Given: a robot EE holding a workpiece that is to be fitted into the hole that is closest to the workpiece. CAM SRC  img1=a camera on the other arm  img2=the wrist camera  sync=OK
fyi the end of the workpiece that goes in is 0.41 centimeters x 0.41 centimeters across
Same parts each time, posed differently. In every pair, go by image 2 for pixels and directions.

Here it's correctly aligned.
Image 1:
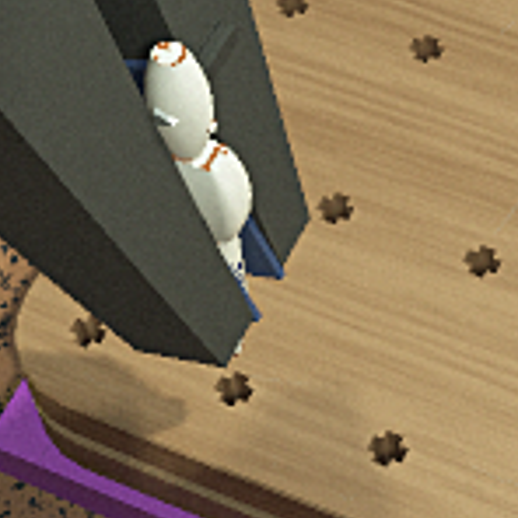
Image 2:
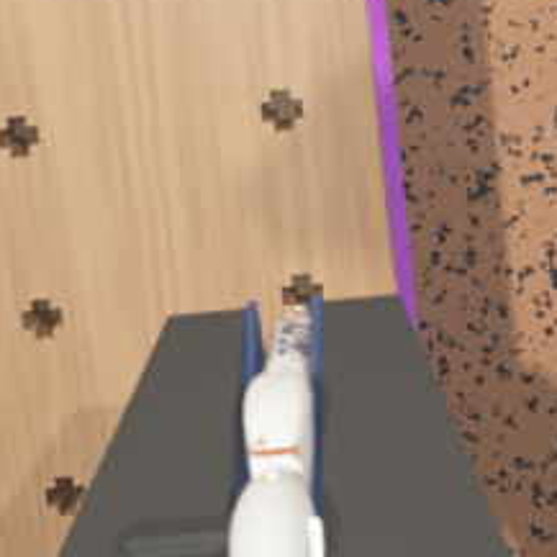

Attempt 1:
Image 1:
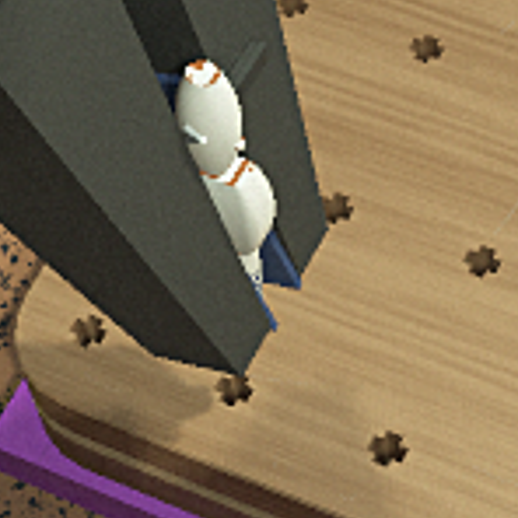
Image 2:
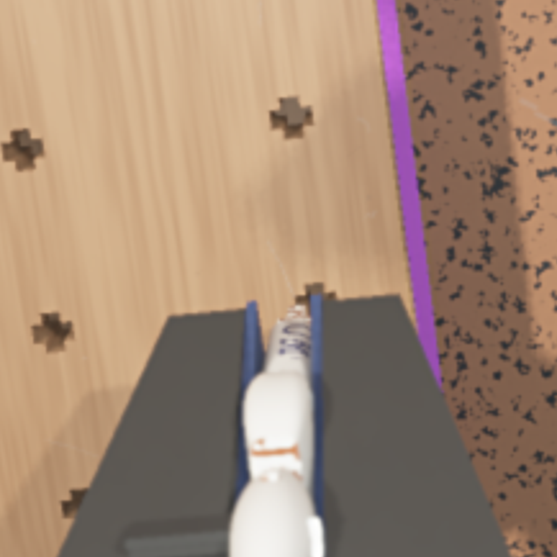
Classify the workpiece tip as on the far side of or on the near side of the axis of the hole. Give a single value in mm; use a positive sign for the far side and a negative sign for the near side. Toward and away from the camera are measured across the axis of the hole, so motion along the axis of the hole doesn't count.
-0.3
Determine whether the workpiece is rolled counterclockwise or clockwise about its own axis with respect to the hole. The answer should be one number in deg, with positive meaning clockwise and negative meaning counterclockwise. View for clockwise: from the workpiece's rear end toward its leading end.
+1
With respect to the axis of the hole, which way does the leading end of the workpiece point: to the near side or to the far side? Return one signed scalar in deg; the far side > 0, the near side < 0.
+2
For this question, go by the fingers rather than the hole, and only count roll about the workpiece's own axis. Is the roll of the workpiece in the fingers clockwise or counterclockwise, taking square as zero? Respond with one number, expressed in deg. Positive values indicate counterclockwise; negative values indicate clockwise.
0
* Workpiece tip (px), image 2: (299, 323)
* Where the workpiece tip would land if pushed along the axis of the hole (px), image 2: (302, 298)

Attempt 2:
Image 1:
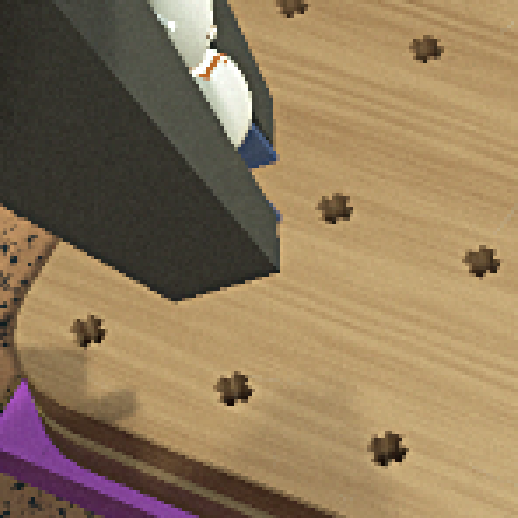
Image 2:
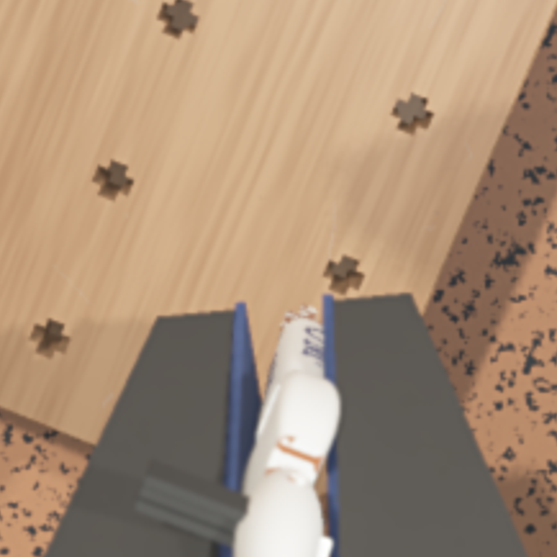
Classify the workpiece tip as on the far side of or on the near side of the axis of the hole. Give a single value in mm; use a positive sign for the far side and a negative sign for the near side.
-0.3
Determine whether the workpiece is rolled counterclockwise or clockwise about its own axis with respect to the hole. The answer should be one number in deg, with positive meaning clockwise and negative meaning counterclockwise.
-1
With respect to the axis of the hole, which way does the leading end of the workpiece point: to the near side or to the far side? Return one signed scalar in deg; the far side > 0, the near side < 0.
0
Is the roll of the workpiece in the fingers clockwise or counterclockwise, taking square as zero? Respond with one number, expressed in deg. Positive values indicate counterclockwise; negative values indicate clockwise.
-27
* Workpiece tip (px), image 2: (302, 322)
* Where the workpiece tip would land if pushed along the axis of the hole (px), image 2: (308, 270)

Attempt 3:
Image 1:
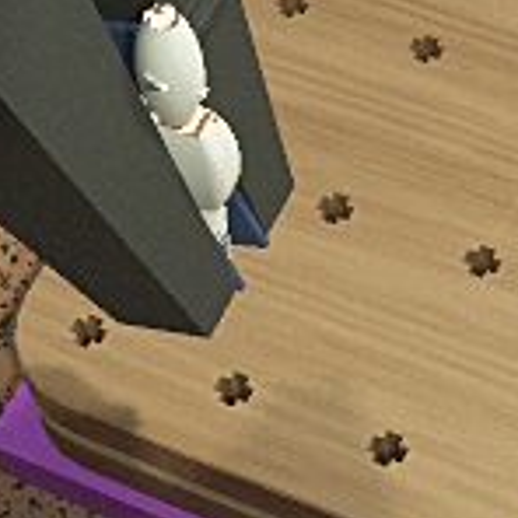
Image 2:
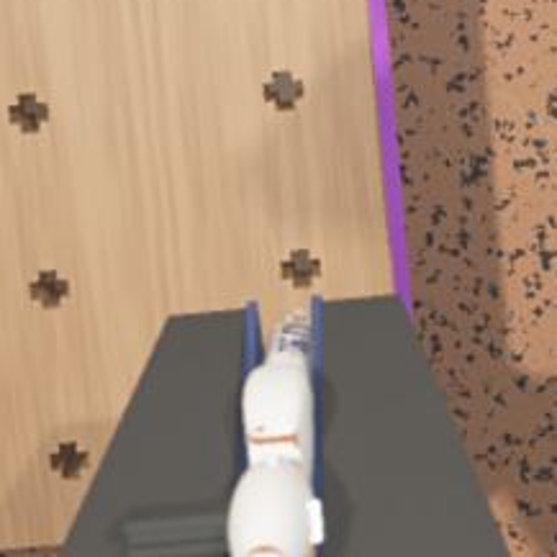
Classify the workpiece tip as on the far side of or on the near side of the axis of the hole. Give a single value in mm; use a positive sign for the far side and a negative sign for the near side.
+1.7
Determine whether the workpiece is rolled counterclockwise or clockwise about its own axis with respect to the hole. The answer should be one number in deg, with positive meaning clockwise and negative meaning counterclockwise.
-1
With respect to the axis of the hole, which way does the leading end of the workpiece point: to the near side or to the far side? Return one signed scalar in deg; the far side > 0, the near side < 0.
+2
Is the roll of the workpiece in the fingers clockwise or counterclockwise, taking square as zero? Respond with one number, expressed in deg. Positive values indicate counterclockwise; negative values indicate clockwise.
0
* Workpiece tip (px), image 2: (298, 327)
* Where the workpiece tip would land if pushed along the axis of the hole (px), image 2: (303, 283)

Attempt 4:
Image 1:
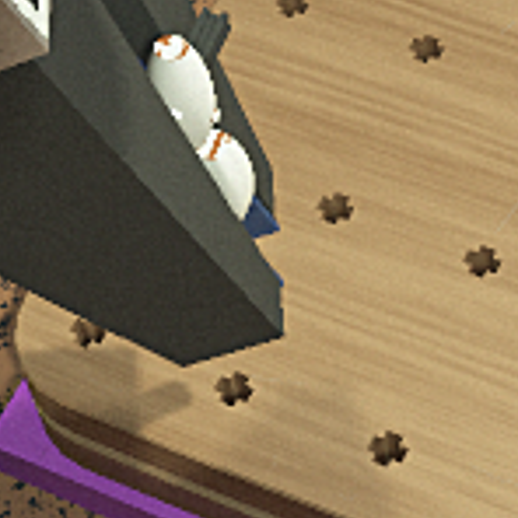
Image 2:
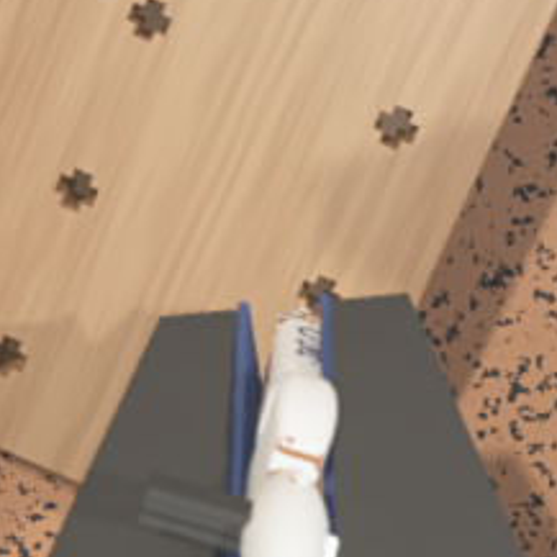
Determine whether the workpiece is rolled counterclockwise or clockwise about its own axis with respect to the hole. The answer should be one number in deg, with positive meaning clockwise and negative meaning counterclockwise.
-6
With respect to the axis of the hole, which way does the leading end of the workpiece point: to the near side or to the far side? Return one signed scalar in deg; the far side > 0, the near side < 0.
0
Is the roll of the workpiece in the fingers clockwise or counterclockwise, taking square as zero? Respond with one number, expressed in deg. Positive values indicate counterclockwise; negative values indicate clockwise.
-24
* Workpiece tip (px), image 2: (295, 322)
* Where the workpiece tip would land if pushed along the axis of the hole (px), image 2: (299, 294)

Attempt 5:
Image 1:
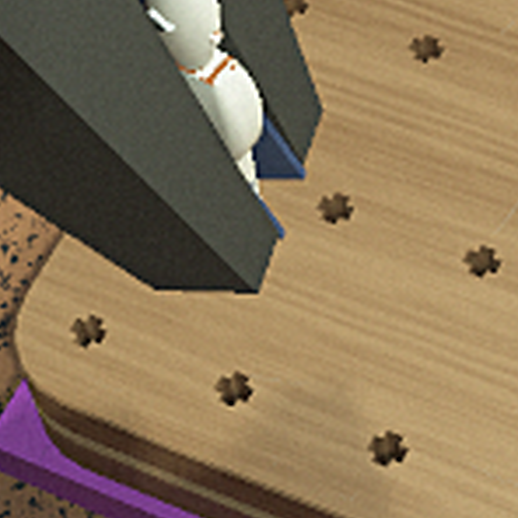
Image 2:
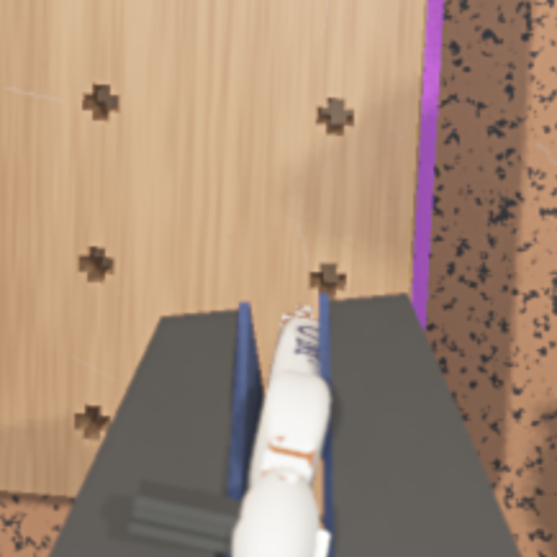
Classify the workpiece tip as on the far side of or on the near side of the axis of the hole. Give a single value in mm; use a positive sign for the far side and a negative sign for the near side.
-3.6
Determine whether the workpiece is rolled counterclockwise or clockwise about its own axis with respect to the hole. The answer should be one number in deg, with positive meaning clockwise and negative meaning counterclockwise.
+9
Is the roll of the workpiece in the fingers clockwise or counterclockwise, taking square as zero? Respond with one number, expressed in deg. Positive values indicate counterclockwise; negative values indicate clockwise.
-18
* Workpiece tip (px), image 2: (301, 322)
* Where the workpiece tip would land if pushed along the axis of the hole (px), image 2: (323, 250)
